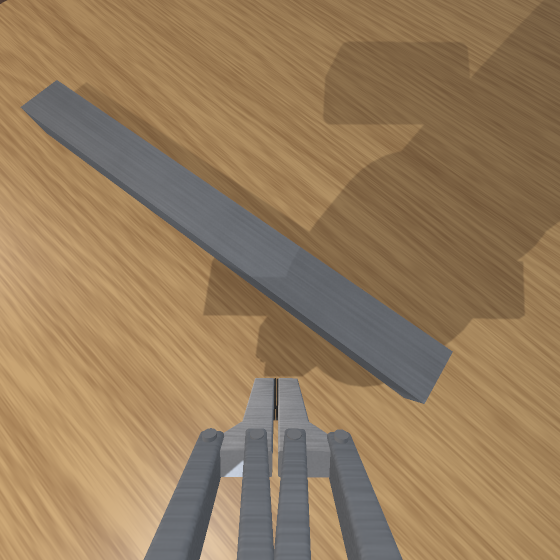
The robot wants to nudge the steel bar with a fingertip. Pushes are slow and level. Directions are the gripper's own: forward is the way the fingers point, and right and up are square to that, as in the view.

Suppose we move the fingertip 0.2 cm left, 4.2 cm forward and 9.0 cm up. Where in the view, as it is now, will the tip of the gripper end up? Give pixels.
(275, 202)

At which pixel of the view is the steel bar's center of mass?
(212, 222)

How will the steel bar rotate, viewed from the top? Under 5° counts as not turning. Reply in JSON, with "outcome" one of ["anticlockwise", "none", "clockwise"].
{"outcome": "anticlockwise"}
